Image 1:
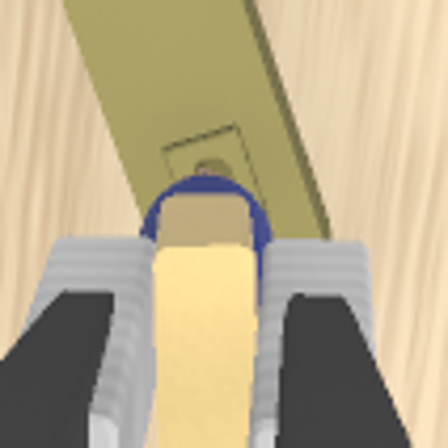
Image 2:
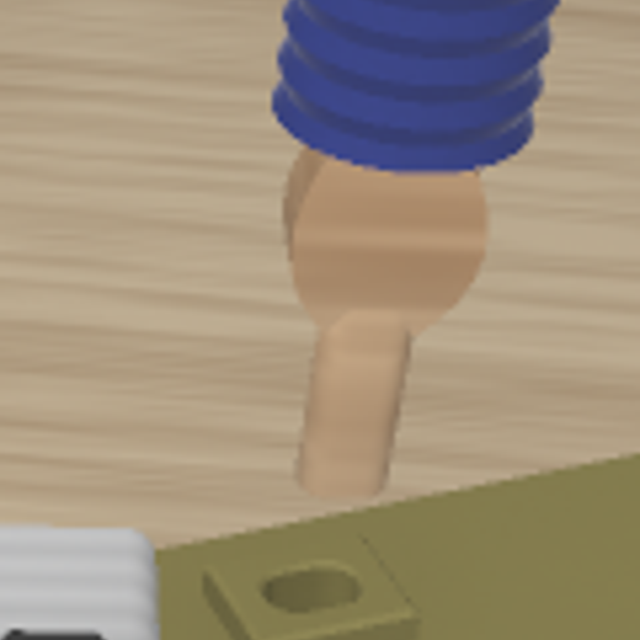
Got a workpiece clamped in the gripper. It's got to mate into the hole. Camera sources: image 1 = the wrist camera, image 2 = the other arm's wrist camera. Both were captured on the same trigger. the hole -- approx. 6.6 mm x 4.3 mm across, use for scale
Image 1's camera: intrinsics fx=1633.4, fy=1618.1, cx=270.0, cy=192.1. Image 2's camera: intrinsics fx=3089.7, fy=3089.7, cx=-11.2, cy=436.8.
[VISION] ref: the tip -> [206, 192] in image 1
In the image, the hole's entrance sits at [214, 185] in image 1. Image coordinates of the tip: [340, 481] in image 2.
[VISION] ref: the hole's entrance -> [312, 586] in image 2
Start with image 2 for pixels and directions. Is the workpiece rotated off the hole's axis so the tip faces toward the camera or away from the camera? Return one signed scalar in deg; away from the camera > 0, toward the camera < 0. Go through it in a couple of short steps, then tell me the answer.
If it were straight, the workpiece would be seen about 55° from end-on
It's seen about 51° from end-on
Its tail end leans 55 - 51 = 4° toward the camera, so its tip points away from the camera
So: 4
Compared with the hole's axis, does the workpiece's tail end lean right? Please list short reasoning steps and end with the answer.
Tip at [340, 481]
30 mm back along its center line: [406, 89]
If it were straight, that would be at [381, 71]
The difference has a component of 26.7 px right
At about 17.02 px/mm, that's 26.7 / 17.02 = 1.6 mm
Its tail end leans asin(1.6 / 30) = 3° that way, so its tip points left
So: Yes
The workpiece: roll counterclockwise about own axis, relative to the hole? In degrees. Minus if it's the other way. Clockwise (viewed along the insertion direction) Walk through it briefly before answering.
Across its tip, its midline runs from [295, 479] to [385, 482]
Matched to the hole, that would run from [298, 488] to [381, 473]
So it's rolled about 18° clockwise
So: -18
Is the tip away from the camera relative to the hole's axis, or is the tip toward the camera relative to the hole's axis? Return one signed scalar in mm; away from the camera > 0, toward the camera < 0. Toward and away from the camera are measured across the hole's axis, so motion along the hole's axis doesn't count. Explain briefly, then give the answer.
Image 2: tip at [340, 481], hole at [312, 586]
Image 1: tip at [206, 192], hole at [214, 185]
Let g be the gap along the axis, d the offset away from image 2's camera, and s the offset to the right in image 2
s ≈ 1.2 mm
In image 2 it looks 7.0 mm out along the axis: 0.8 g + 0.61 d = 7.0
In image 1 it looks -0.7 mm across the axis (right is positive): -1.0 d - 0.09 s = -0.7
Solving: g = 8.3 mm, d = 0.6 mm
So: 0.6
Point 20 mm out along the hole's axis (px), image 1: [202, 231]
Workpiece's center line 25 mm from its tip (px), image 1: [206, 245]
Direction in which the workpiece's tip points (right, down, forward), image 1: [-0.04, -0.21, 0.98]
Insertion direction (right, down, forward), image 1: [0.03, -0.25, 0.97]
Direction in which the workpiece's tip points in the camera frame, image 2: [-0.06, 0.78, 0.63]
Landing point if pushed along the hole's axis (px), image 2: [330, 582]
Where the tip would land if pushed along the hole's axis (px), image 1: [210, 175]
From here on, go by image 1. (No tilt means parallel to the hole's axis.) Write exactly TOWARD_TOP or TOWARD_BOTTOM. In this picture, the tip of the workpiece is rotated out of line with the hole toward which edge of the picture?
TOWARD_BOTTOM
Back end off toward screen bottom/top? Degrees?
Toward screen top, 2°
